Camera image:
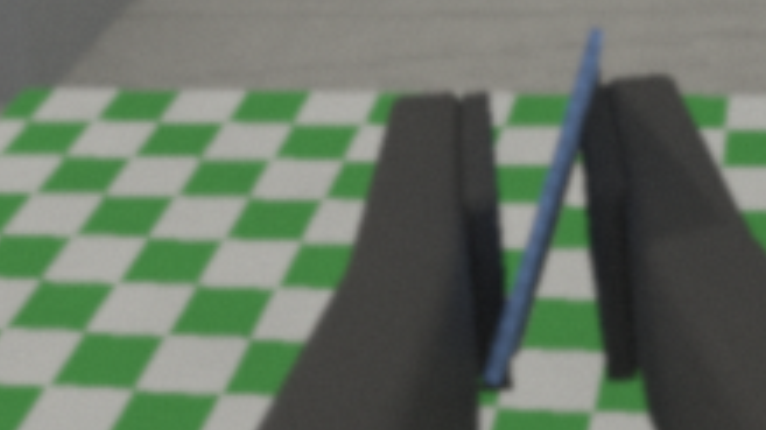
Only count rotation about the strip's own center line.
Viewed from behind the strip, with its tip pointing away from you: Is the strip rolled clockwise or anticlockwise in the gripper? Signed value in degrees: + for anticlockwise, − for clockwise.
-23

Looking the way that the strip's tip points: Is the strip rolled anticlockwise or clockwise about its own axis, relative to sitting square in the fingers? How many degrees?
23 deg clockwise
